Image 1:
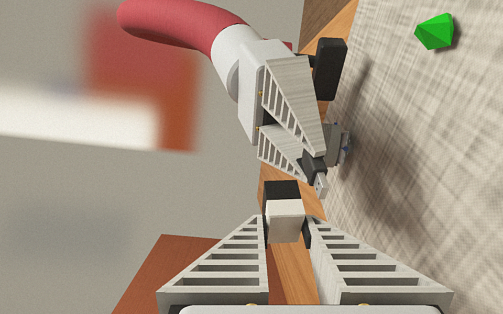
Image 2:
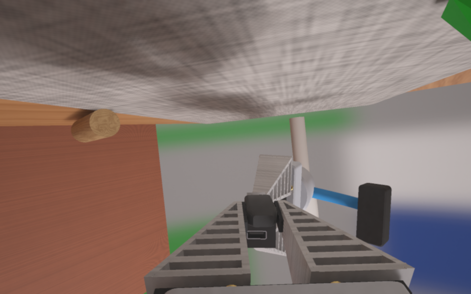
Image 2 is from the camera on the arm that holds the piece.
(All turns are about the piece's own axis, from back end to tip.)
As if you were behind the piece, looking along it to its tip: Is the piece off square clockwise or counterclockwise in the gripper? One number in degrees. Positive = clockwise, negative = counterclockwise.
0.0
